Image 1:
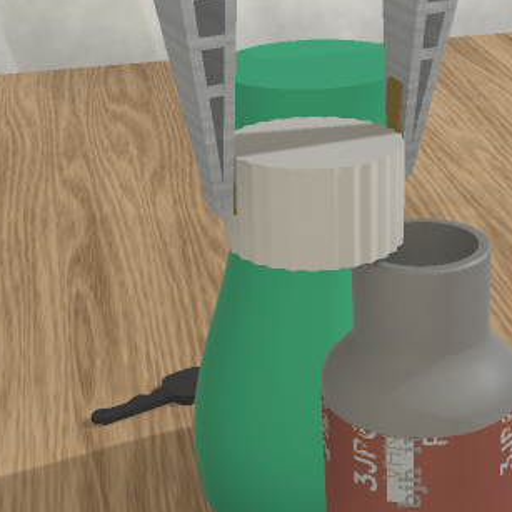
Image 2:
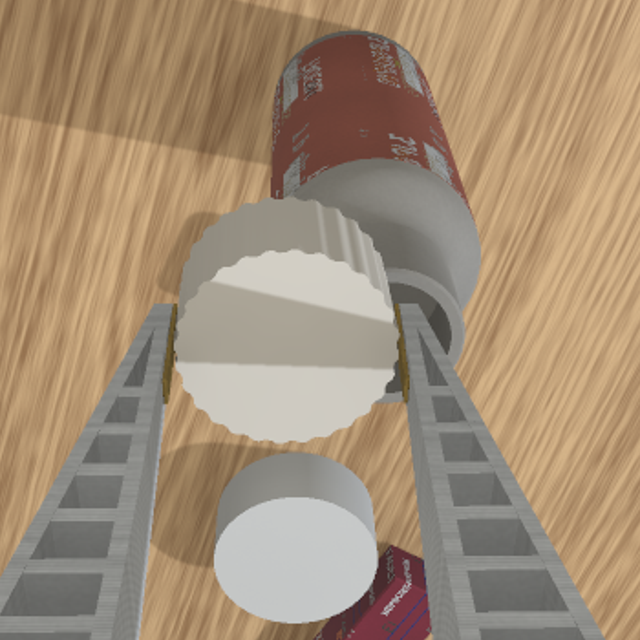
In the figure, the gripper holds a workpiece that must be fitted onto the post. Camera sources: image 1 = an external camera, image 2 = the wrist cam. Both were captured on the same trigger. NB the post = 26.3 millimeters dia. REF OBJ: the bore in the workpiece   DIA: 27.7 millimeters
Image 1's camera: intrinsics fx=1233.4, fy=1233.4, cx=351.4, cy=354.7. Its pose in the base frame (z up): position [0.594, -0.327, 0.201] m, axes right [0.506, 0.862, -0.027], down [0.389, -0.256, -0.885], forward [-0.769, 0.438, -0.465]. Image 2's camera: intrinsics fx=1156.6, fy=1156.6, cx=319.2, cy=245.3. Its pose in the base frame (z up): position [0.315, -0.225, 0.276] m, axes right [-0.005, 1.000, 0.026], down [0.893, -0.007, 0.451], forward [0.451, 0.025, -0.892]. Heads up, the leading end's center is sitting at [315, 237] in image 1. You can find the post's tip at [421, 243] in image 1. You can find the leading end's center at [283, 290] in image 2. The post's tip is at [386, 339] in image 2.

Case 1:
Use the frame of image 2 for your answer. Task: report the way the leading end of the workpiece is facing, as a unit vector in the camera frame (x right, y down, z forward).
[-0.05, -0.44, 0.90]

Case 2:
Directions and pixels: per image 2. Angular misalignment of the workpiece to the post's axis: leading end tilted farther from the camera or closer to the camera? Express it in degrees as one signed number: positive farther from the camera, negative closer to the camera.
0.6

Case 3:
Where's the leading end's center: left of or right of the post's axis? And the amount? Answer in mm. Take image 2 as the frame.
Left, 16.1 mm

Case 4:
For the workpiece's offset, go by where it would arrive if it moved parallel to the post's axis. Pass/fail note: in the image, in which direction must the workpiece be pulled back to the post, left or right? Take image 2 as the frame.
Right

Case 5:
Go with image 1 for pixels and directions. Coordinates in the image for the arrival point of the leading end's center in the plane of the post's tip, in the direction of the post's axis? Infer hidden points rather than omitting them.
[315, 245]

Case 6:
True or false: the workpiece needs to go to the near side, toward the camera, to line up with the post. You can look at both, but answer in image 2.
False

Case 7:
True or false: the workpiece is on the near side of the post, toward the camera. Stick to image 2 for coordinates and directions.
True

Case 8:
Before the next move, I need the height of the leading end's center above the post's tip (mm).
1.6 mm

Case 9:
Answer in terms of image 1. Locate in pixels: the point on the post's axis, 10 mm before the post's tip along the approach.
[421, 192]

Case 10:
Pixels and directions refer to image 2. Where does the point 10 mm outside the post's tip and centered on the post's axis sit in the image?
[391, 372]

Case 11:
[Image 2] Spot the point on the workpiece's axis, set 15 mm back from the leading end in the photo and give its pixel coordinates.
[286, 338]

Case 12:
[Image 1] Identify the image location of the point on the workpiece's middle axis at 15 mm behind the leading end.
[313, 159]

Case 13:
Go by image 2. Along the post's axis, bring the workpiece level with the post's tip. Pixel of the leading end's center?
[284, 286]
